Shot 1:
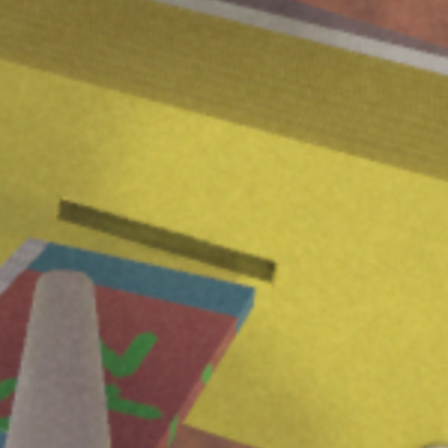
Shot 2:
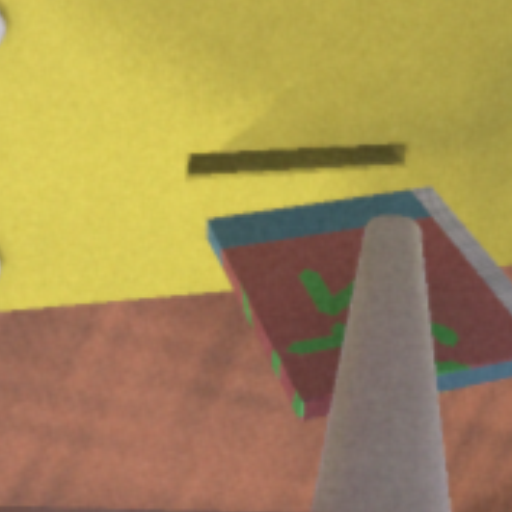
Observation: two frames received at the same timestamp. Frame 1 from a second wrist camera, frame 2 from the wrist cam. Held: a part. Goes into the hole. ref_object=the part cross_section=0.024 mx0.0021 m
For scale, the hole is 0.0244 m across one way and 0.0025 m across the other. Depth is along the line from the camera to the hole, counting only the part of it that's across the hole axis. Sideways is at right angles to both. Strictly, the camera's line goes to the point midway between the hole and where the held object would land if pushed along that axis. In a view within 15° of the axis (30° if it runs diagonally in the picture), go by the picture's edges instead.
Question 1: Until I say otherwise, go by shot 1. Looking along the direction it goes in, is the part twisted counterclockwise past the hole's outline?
Yes.
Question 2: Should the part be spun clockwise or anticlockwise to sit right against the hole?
clockwise
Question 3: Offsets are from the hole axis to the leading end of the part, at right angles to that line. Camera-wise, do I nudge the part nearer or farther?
farther
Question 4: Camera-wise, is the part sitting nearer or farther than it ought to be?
nearer
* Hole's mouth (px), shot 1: (162, 241)
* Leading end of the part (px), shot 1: (139, 270)
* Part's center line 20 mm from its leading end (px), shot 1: (61, 368)
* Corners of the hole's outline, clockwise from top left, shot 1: (58, 199), (274, 263), (270, 285), (55, 220)
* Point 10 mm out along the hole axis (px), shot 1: (129, 283)
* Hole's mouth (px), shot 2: (301, 160)
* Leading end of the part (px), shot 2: (321, 210)
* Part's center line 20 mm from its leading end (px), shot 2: (389, 310)
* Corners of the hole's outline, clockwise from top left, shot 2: (190, 155), (408, 144), (405, 165), (188, 177)
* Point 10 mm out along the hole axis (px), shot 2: (330, 201)
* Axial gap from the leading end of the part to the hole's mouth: 9 mm
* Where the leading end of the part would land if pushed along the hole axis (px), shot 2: (295, 171)
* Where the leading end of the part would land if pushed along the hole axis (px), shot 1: (169, 232)
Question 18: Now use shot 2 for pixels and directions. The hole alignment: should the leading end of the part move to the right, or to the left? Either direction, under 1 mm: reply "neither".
Right
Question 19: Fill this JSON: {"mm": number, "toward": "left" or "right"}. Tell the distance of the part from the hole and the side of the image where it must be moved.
{"mm": 1, "toward": "right"}
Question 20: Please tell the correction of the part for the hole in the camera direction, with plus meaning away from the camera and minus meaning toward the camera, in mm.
-1 mm
